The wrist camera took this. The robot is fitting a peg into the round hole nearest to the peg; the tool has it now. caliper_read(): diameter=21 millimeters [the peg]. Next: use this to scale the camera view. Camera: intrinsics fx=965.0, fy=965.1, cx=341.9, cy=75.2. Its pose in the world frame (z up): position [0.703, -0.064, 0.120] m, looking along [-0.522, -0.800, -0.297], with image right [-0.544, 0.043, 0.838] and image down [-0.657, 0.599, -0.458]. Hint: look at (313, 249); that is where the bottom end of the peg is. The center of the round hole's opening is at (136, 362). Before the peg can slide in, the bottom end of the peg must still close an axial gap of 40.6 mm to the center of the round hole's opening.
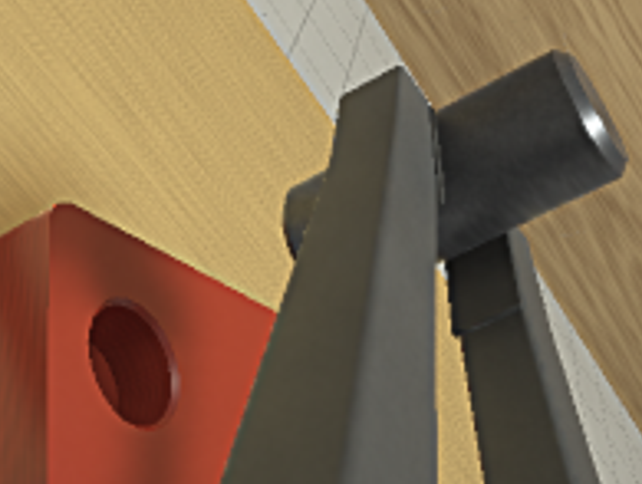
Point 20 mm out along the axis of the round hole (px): (227, 318)
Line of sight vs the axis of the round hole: 55°
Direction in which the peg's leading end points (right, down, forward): [-0.83, 0.47, 0.30]
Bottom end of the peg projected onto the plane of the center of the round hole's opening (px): (118, 344)

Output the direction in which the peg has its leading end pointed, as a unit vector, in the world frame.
[-0.01, 0.00, -1.00]

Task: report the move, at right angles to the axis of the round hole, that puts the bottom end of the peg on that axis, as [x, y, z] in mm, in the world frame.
[-4.8, 0.8, 0.0]

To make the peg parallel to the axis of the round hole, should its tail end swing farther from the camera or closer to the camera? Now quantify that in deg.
0°

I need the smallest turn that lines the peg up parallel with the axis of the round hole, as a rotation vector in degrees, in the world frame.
[0, -1, 0]

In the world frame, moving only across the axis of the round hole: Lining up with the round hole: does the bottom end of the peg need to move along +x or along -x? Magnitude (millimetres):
-x, 4.8 mm
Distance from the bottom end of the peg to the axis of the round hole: 4.9 mm
